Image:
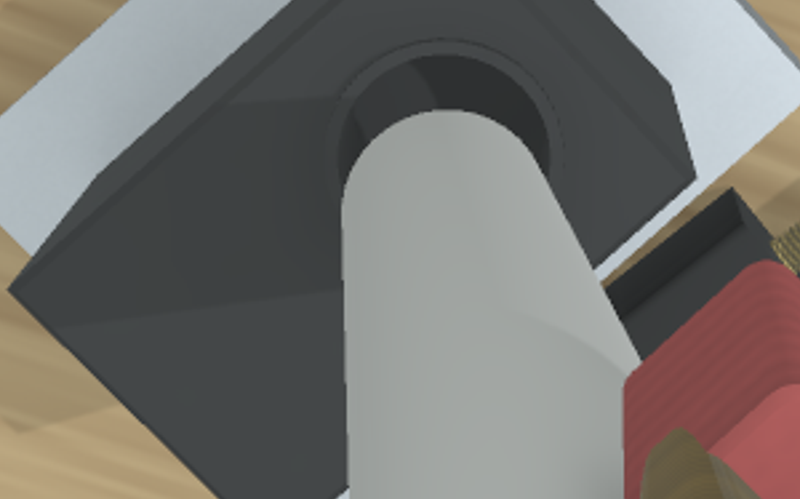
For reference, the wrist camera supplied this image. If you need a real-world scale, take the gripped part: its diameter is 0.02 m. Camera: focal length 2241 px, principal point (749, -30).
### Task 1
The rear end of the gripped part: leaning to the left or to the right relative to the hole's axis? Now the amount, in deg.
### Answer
5 degrees right
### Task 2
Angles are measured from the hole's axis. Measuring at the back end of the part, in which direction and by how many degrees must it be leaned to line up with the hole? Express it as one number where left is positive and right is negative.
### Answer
+5°
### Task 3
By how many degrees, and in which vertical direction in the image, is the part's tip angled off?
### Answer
4° down
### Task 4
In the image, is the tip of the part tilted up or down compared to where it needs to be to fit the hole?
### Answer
down
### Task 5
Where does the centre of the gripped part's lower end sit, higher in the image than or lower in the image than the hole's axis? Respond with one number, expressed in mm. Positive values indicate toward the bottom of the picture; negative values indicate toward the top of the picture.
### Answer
+2
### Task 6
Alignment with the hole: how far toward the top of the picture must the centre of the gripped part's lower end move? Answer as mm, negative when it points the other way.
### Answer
+2
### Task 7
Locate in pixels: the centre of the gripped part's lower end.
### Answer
(445, 211)
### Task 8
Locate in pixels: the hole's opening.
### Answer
(444, 158)
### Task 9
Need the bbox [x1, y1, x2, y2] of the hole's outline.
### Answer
[337, 54, 550, 260]
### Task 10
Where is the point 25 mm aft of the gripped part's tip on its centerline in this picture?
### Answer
(460, 267)
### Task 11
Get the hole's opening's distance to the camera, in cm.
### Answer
23.5 cm
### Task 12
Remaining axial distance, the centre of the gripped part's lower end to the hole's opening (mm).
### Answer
Can't tell exactly when looking along the axis: about 0 to 22 mm. A side view would settle it.
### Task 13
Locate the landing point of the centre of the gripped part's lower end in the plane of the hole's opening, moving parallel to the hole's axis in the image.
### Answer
(451, 176)
